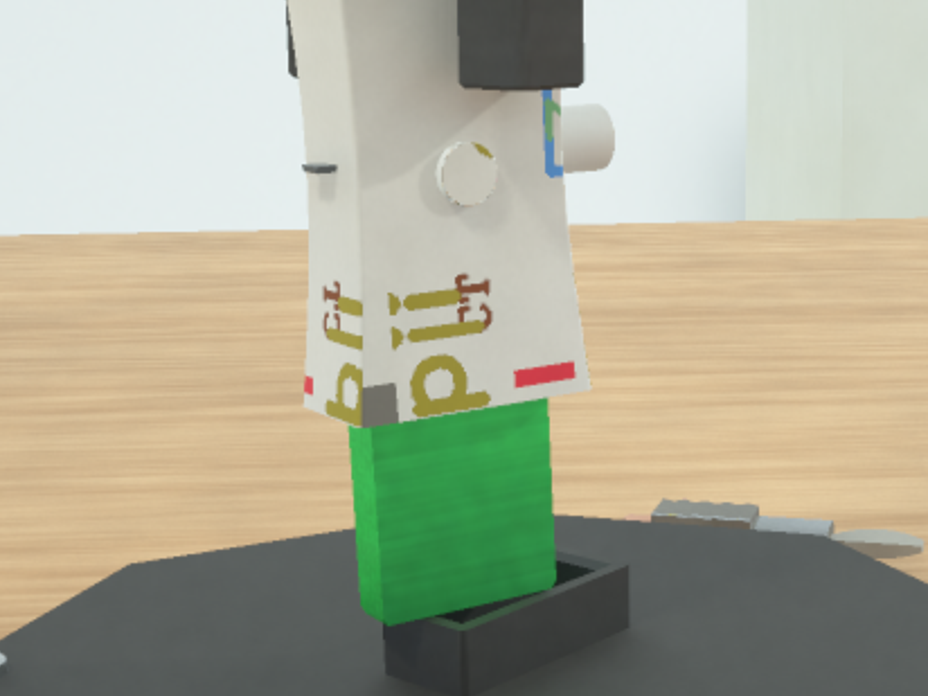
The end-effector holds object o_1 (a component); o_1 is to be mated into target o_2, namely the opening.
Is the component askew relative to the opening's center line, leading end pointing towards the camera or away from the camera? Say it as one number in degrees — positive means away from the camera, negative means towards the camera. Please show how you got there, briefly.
If it were straight, the component would be seen about 71° from end-on
It's seen about 72° from end-on
Its tail end leans 72 - 71 = 1° away from the camera, so its leading end points towards the camera
=> -1

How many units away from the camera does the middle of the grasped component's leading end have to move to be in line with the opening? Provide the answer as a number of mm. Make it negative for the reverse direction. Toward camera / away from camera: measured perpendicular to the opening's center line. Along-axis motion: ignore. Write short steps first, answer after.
Leading end at [460, 600], opening at [509, 584]
Gap along the axis ≈ 0.3 mm
Pushed straight in, it lands at [460, 603]
Its miss has a component of 17.2 px towards the camera
Scale that way ≈ 2.78 px/mm
Offset = 17.2 / 2.78 = 6.2 mm
=> 6.2

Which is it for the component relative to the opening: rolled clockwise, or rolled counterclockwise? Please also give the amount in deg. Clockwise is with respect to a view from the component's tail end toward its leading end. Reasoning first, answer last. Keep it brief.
Across its leading end, its midline runs from [377, 619] to [539, 582]
Matched to the opening, that would run from [394, 626] to [522, 577]
So it's rolled about 18° clockwise
=> clockwise, 18 degrees

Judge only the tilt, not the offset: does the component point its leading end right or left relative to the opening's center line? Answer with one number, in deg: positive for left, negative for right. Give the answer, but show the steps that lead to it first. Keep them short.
Leading end at [460, 600]
50 mm back along its center line: [436, 169]
If it were straight, that would be at [445, 170]
The difference has a component of 9.9 px left
At about 9.13 px/mm, that's 9.9 / 9.13 = 1.1 mm
Its tail end leans asin(1.1 / 50) = 1° that way, so its leading end points right
=> -1

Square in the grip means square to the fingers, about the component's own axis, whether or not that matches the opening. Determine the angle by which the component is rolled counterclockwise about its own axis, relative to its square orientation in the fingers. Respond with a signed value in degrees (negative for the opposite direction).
-18

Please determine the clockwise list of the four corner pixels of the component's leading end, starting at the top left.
[366, 613], [527, 577], [551, 588], [388, 626]

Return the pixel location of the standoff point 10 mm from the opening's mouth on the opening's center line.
[507, 504]
